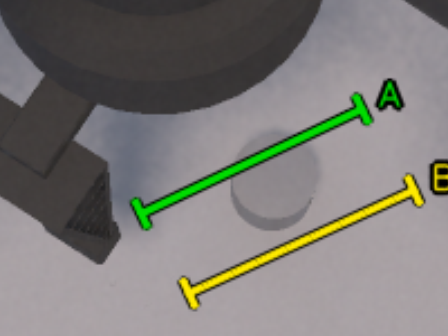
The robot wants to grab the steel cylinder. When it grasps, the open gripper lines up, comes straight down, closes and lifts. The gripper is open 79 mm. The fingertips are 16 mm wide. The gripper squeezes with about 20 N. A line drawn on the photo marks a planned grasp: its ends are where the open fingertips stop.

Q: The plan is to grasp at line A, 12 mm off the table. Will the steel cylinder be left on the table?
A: No
